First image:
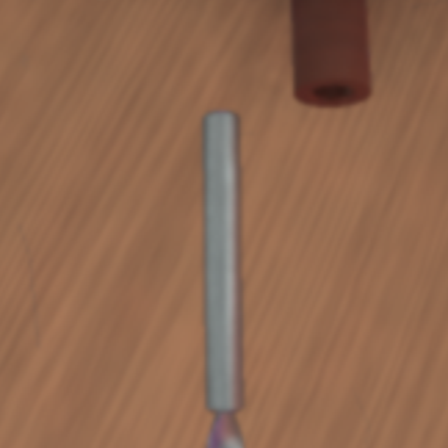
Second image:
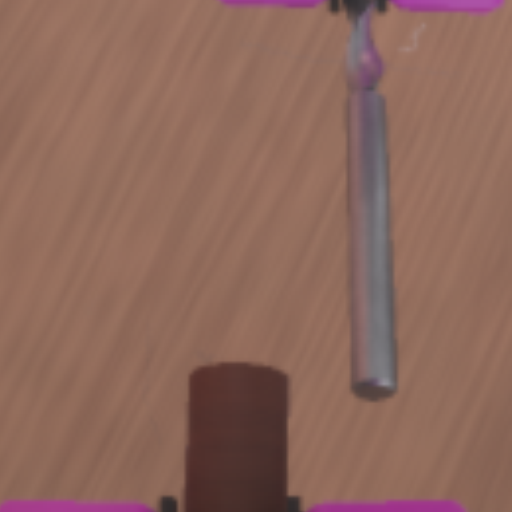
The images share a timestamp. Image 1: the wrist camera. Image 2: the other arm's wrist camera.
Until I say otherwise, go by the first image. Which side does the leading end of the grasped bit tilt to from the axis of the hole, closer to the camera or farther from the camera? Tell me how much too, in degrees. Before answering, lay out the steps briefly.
Leading end at (221, 114)
20 mm back along its center line: (223, 337)
If it were straight, that would be at (223, 336)
The difference has a component of 3.4 px farther from the camera
At about 1.41 px/mm, that's 3.4 / 1.41 = 2.4 mm
Its rear end leans asin(2.4 / 20) = 7° that way, so its leading end points closer to the camera
=> Closer, 7 degrees
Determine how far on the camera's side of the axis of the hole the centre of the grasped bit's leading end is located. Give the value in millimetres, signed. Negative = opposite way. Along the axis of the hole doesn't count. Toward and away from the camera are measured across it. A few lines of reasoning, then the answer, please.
The first image: leading end at (221, 114), hole at (332, 93)
The second image: leading end at (374, 393), hole at (239, 378)
Let g be the gap along the axis, d the offset away from the first image's camera, and s the offset to the right in the first image
s ≈ -9.8 mm
In the first image it looks 1.4 mm out along the axis: 0.93 g + 0.36 d + 0.02 s = 1.4
In the second image it looks -0.9 mm out along the axis: 0.95 g - 0.31 d + 0.01 s = -0.9
Solving: g = 0.3 mm, d = 3.6 mm
=> -3.6
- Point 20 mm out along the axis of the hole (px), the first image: (341, 325)
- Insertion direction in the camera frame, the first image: [-0.02, -0.98, 0.22]
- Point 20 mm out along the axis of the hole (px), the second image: (246, 124)
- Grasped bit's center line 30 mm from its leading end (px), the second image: (364, 67)
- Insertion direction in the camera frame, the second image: [-0.03, 0.85, -0.53]
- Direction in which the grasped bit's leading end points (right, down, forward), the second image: [-0.03, 0.78, -0.63]
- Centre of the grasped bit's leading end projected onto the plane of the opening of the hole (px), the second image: (374, 397)
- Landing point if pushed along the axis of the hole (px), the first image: (221, 110)
